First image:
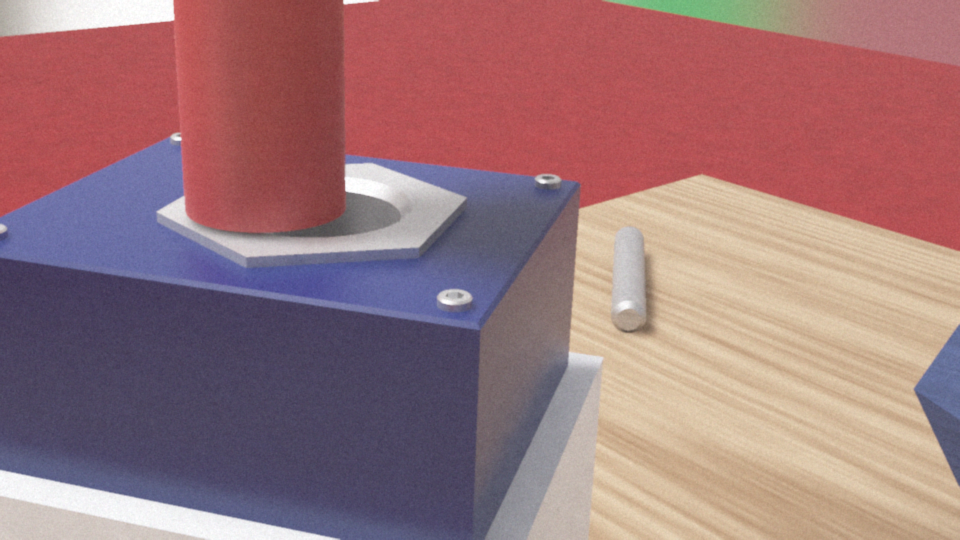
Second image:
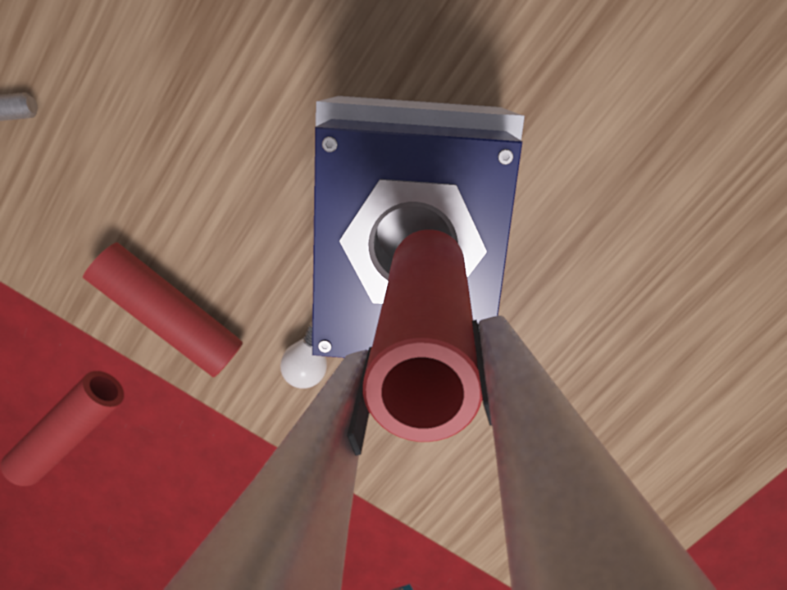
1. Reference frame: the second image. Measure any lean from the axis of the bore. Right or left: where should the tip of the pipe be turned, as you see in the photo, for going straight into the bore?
left
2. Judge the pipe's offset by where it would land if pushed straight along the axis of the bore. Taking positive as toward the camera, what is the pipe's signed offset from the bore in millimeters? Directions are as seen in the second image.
-7.0 mm
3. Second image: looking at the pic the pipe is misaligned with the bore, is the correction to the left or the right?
to the left
